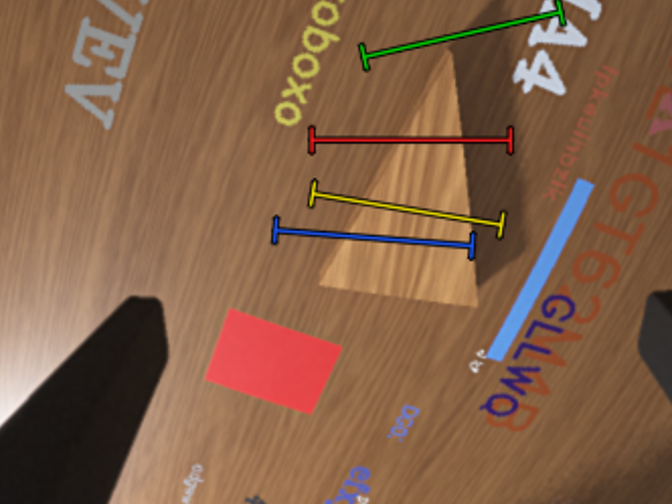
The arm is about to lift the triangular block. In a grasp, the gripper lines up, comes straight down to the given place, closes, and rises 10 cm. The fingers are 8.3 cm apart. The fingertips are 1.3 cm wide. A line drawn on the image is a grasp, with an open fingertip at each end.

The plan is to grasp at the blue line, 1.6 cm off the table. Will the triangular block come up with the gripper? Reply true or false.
false
